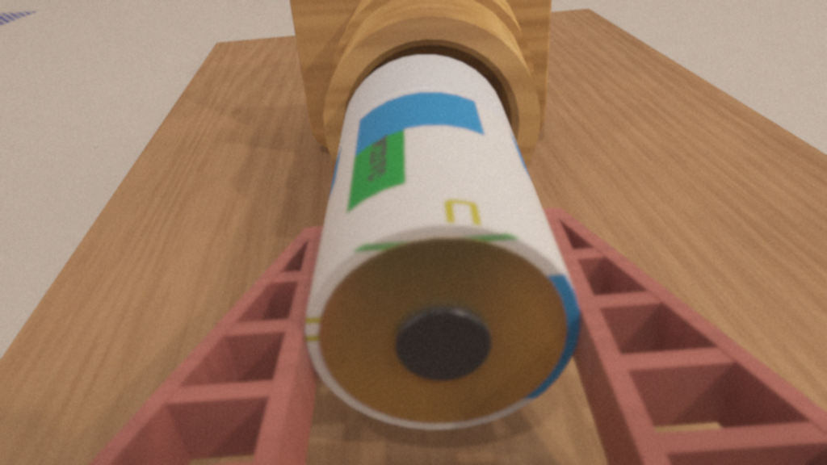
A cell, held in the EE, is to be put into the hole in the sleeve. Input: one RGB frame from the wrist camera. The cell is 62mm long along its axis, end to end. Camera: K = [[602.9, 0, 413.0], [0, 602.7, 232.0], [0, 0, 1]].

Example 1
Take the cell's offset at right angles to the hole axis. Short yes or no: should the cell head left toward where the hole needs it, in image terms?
No
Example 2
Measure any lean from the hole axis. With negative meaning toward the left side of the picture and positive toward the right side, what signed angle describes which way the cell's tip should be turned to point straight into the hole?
+3.1°
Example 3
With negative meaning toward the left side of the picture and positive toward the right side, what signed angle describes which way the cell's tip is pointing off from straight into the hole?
-3.1°
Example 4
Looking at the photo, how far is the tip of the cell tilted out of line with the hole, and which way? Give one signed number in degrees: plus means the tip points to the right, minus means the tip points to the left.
-3.1°
